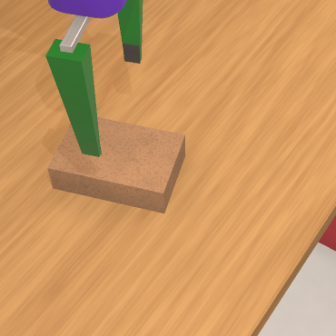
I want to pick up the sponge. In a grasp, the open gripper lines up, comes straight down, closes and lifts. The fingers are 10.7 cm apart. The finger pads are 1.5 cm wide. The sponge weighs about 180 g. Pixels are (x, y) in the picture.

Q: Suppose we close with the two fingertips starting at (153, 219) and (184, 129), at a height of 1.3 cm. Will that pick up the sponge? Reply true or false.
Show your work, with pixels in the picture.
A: Way in: clear.
The fingers overlap it by 1.7 cm from their tips.
Width at the pads: 6.8 cm
Once gripped, the pads press on it head-on.
Weight: about 180 g
Center of mass: (118, 161), 5.0 cm horizontally from the middle of where it's gripped
The pads can hold that.
Answer: true
